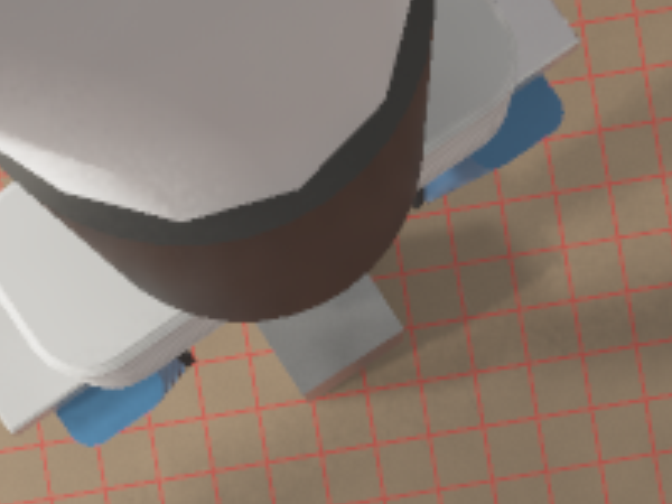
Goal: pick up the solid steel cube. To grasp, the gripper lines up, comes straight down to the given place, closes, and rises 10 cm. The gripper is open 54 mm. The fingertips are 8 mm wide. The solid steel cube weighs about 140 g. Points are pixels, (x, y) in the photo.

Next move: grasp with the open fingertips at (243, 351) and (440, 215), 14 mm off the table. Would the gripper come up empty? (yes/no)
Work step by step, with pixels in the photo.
Way in: clear.
The fingers overlap it by 12 mm from their tips.
Width at the pads: 26 mm
Once gripped, the pads press on it head-on.
Weight: about 140 g
Center of mass: (322, 318), 4 mm horizontally from the middle of where it's gripped
The pads can hold that.
Answer: no
